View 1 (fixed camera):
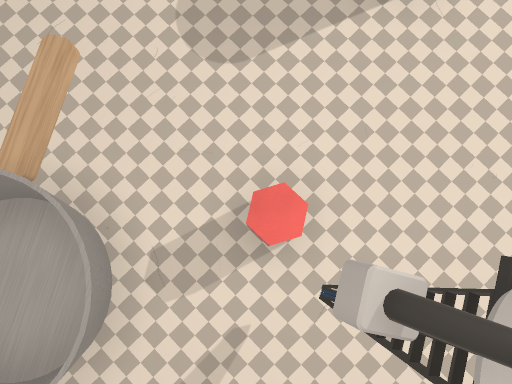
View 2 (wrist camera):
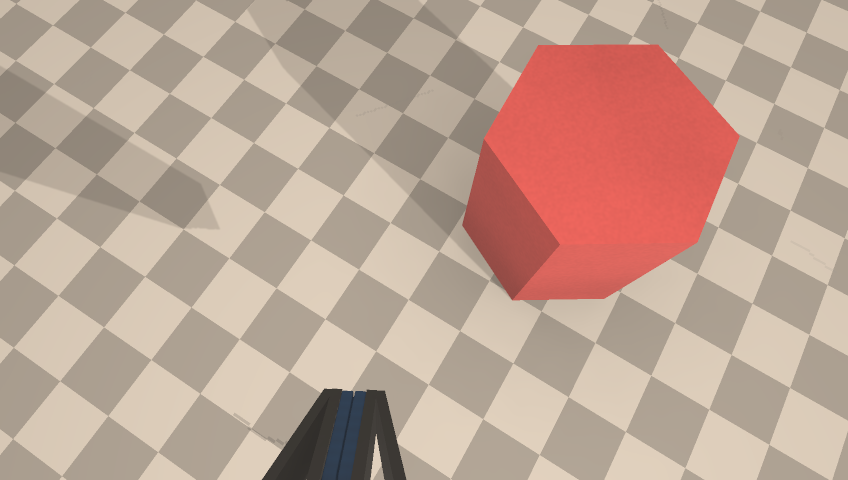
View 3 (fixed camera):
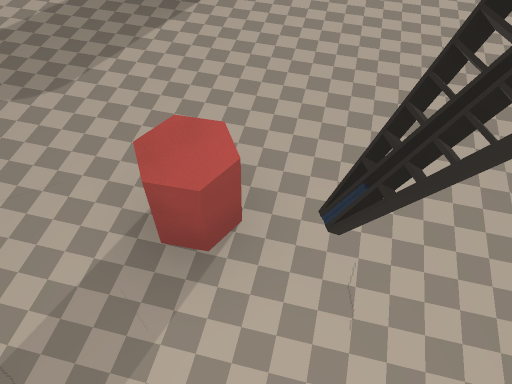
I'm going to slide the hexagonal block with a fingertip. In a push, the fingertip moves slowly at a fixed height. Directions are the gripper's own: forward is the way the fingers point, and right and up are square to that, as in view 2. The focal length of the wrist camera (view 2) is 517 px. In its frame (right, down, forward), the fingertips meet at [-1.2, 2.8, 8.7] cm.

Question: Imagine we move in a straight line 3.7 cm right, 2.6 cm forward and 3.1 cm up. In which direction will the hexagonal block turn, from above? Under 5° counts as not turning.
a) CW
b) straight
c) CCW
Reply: b

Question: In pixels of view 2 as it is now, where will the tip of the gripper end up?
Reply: [560, 191]

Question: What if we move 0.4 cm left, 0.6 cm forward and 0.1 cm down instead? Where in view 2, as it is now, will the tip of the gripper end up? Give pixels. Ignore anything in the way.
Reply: [338, 388]

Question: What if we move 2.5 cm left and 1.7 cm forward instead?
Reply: [240, 345]
